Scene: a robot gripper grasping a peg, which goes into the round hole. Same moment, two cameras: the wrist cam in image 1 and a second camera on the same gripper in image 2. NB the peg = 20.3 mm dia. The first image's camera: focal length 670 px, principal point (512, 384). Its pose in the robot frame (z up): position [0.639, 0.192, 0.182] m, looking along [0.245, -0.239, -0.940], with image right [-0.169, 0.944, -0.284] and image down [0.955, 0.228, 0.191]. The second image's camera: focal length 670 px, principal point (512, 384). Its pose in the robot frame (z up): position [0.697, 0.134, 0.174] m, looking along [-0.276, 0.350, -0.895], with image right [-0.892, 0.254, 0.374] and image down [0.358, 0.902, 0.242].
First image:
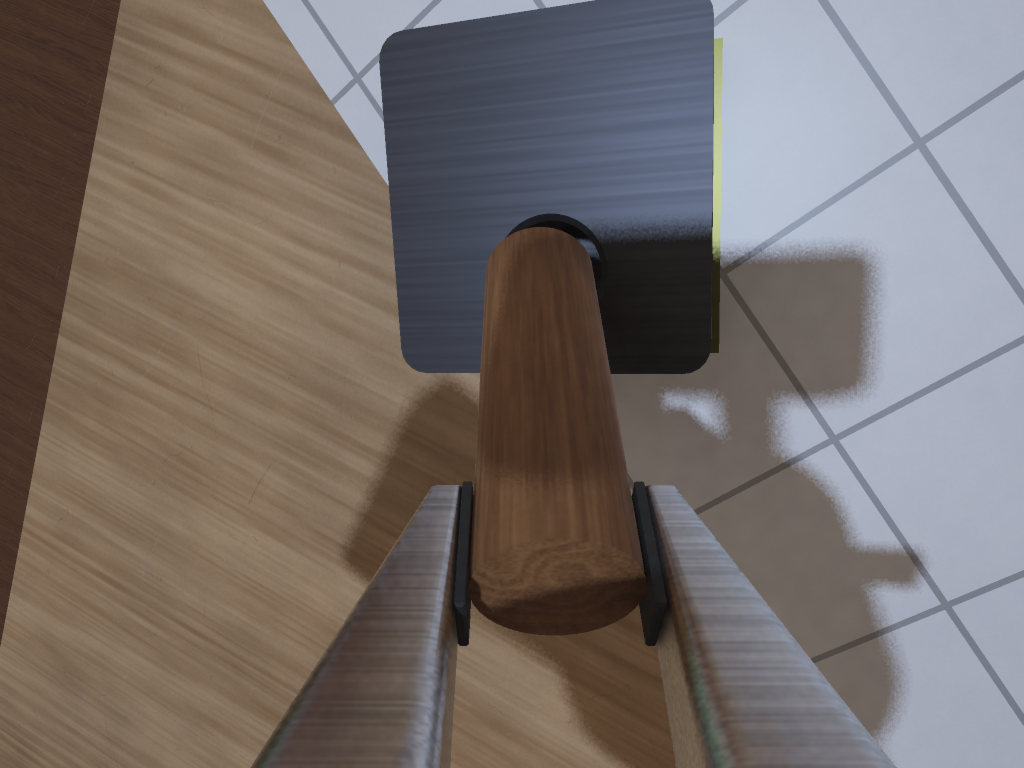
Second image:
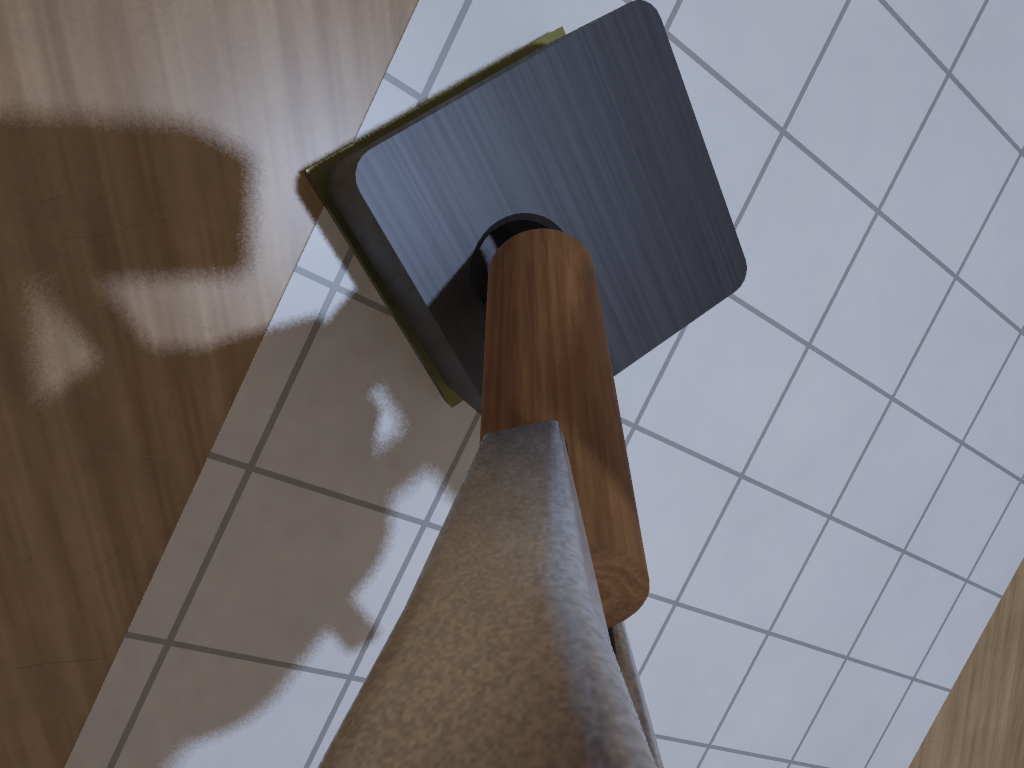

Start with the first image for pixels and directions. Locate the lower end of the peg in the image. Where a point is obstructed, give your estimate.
(539, 275)
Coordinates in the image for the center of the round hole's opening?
(549, 272)
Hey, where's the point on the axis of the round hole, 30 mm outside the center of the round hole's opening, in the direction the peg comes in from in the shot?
(506, 279)
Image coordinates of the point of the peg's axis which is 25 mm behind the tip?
(543, 357)
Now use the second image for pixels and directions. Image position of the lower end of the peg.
(541, 276)
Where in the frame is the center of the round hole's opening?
(524, 272)
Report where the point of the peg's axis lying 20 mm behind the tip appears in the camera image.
(545, 340)
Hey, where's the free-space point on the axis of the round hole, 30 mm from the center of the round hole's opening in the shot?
(596, 289)
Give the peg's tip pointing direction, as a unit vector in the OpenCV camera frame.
[0.00, -0.66, 0.75]
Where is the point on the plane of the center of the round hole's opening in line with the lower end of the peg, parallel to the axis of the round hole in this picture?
(523, 272)
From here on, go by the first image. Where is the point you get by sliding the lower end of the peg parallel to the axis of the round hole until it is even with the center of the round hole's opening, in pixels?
(549, 273)
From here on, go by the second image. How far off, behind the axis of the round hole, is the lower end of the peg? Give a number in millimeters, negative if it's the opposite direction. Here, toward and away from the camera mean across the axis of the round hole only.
-0.1
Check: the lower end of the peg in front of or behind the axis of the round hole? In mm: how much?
0.1 mm in front
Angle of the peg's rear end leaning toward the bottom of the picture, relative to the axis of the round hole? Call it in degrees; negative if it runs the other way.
+31
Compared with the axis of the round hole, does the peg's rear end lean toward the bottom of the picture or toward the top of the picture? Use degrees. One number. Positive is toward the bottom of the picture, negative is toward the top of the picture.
+31
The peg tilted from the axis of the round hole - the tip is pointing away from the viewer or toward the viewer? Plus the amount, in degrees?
15° away
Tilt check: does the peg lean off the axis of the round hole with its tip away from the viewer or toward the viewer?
away
